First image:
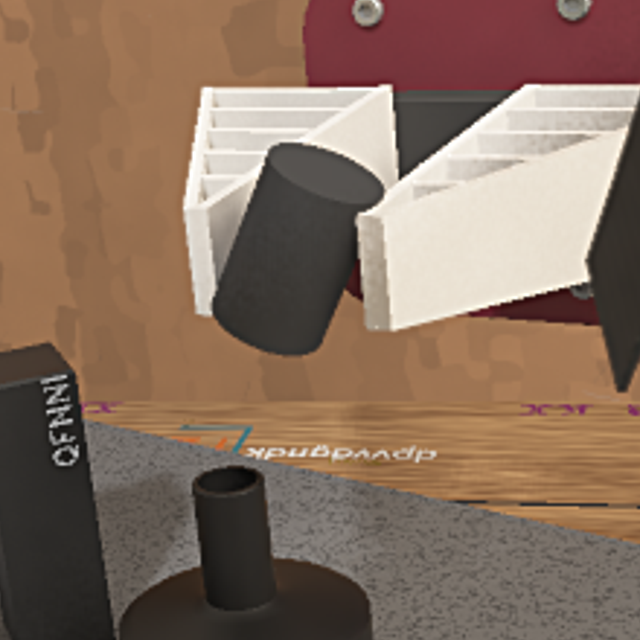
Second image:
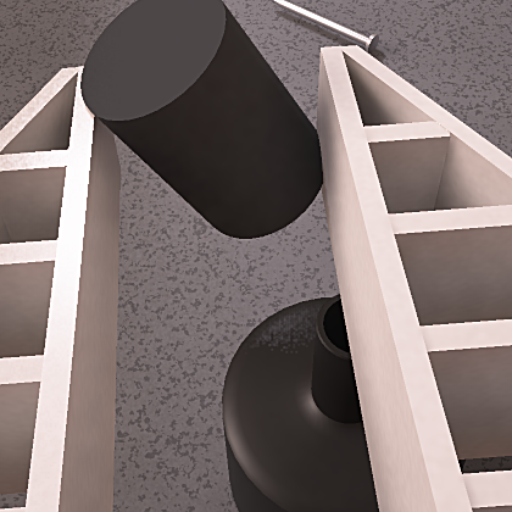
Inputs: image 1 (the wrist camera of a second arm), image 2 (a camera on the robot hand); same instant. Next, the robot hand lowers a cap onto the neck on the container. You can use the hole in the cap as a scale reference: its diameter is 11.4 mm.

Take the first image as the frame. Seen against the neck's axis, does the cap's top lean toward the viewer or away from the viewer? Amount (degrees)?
Toward, 12°
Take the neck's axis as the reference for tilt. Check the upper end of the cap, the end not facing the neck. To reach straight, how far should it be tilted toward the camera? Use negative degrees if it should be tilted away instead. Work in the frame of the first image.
-12°
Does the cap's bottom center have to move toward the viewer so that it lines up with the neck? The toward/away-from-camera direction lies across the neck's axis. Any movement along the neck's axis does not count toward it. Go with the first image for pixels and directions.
No
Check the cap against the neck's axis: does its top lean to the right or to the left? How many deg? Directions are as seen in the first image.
Right, 24°
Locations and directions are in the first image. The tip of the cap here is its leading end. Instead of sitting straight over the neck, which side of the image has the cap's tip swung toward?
Left
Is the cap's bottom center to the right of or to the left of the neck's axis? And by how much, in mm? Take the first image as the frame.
Right, 8 mm
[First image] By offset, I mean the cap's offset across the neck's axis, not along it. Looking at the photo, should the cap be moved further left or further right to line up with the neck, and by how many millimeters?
Further left, 8 mm
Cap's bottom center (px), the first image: [265, 323]
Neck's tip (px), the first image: [227, 480]
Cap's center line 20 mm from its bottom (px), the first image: [316, 196]
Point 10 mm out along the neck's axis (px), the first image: [220, 418]
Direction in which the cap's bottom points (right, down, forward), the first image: [-0.28, 0.80, 0.52]
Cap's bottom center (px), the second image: [263, 177]
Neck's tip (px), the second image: [356, 324]
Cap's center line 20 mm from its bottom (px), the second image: [170, 72]
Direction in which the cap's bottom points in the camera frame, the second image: [0.49, 0.51, 0.70]
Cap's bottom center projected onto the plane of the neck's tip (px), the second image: [265, 305]
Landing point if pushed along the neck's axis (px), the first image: [284, 502]
